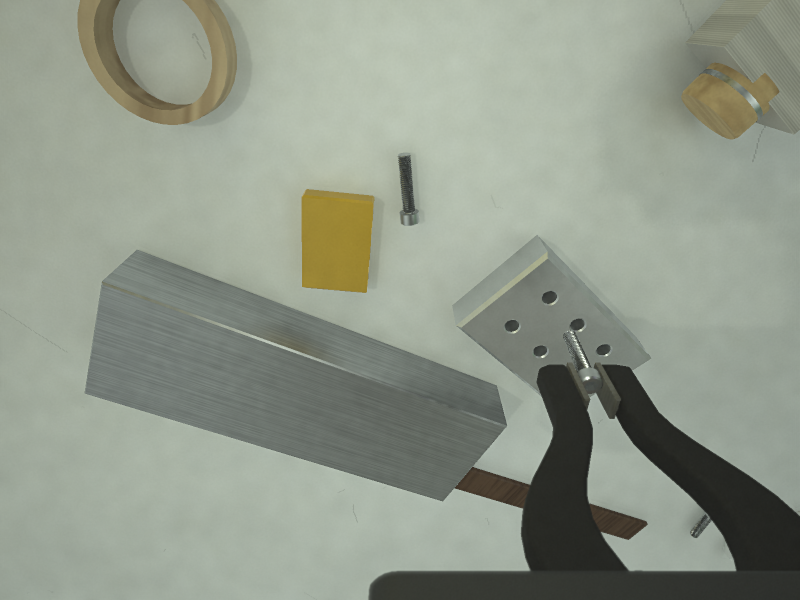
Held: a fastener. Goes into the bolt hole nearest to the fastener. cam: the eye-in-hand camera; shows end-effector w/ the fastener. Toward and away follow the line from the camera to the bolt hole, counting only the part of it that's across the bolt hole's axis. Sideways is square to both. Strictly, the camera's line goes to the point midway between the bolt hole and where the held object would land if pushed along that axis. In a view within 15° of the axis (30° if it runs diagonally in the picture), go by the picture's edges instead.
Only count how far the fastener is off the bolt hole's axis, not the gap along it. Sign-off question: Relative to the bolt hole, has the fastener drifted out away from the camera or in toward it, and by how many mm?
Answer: Out away from the camera, 2.4 mm

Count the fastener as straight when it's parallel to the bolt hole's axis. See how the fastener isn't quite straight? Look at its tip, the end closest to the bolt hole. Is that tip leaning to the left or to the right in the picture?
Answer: Right

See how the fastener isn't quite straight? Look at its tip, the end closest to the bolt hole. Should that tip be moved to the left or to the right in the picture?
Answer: Left
